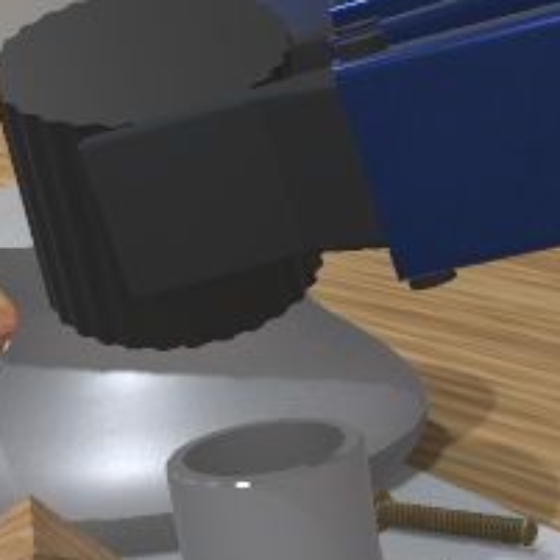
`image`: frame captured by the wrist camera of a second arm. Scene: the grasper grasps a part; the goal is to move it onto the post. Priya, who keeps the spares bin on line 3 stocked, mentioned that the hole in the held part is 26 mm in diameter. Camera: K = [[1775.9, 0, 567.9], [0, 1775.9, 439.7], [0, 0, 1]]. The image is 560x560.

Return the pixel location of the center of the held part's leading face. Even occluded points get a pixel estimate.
(186, 269)
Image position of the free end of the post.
(265, 447)
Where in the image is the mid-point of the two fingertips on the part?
(133, 183)
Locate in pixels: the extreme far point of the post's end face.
(259, 420)
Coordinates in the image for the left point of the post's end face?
(168, 463)
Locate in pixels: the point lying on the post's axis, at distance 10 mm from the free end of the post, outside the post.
(252, 369)
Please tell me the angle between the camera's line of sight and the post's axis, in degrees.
72.5 degrees
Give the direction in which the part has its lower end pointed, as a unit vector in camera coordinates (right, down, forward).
[0.04, 0.77, 0.64]
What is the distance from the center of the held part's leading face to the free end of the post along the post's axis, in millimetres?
24 mm
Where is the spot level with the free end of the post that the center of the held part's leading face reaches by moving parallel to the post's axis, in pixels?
(219, 464)
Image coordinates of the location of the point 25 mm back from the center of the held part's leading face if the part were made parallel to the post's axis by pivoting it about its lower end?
(149, 49)
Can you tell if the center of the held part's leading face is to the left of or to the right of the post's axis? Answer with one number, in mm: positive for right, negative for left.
-6
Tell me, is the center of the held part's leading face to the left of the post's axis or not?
Yes
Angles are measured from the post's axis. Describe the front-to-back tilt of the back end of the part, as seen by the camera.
Leaning toward the camera
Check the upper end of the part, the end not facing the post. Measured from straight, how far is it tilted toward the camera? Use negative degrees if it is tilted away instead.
21.1°
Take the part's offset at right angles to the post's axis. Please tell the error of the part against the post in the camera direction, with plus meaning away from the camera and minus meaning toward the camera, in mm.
-4 mm
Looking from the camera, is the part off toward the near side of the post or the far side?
Near side
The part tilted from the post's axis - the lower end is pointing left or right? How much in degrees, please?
Right, 1.5 degrees
